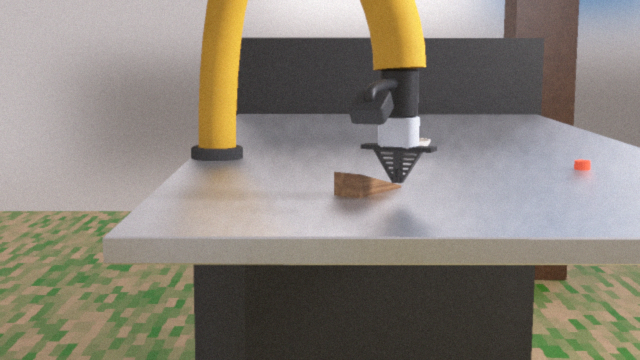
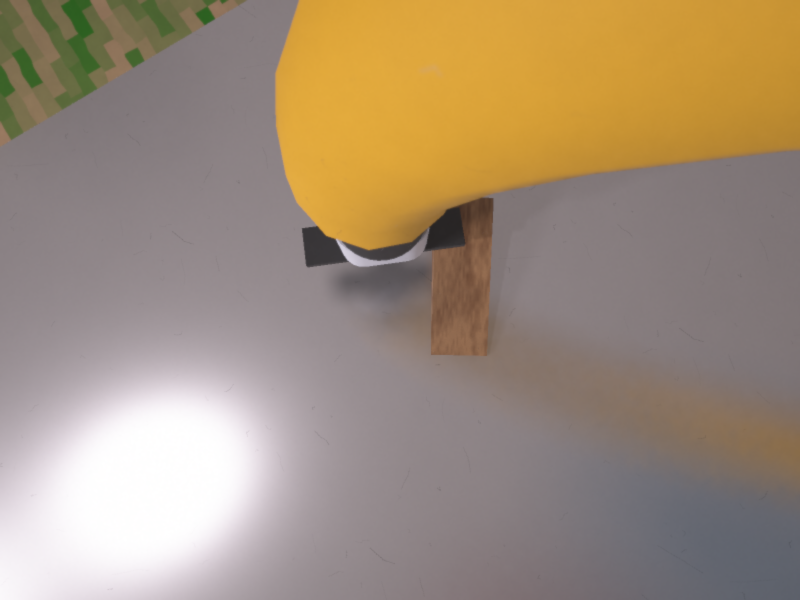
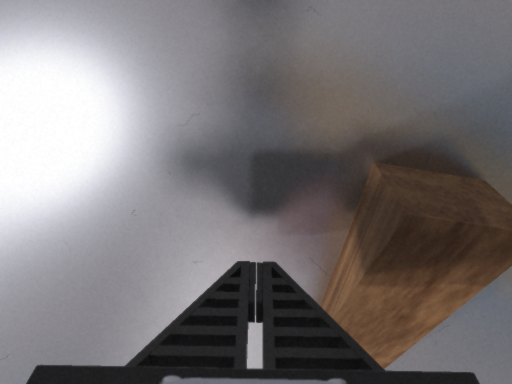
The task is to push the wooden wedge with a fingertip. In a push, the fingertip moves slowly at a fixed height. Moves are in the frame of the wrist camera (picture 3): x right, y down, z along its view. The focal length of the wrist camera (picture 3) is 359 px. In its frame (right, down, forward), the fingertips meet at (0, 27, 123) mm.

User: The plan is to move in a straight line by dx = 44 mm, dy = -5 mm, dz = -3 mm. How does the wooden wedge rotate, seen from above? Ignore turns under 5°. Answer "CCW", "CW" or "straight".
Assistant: CW
